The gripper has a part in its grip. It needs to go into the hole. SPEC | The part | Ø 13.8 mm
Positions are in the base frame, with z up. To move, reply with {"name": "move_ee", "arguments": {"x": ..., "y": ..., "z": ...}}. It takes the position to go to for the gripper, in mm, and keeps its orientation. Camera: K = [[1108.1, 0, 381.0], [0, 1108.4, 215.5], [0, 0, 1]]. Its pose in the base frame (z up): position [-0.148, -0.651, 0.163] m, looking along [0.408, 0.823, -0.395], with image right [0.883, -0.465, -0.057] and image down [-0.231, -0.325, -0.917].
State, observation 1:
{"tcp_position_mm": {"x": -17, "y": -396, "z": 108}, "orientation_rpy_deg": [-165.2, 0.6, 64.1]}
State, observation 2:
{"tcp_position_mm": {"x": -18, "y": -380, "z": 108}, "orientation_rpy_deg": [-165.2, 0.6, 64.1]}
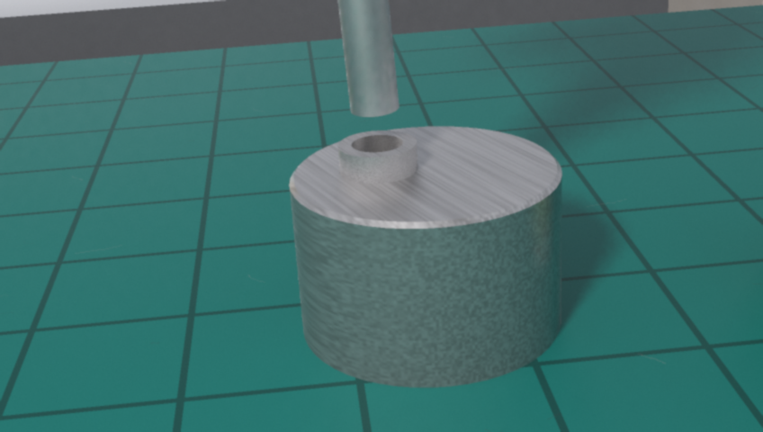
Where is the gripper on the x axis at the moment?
-18 mm

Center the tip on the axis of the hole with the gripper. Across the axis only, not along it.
{"name": "move_ee", "arguments": {"x": -18, "y": -381, "z": 108}}

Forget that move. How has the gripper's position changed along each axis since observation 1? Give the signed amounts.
{"x": -1, "y": 16, "z": 0}
